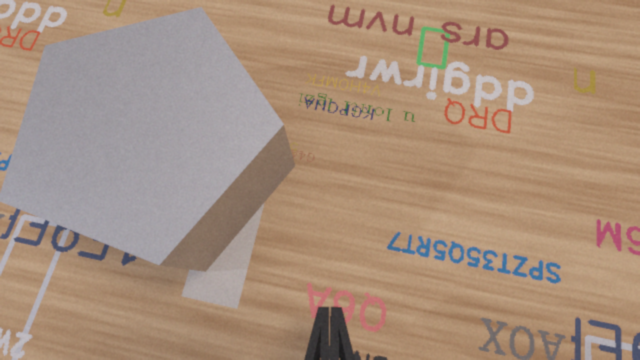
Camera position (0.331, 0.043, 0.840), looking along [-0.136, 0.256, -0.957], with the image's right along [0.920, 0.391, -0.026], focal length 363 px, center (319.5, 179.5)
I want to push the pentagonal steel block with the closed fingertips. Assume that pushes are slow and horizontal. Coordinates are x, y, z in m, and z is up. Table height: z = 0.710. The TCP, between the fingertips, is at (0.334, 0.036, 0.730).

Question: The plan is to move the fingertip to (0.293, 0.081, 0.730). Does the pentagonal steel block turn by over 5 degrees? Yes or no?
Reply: Yes
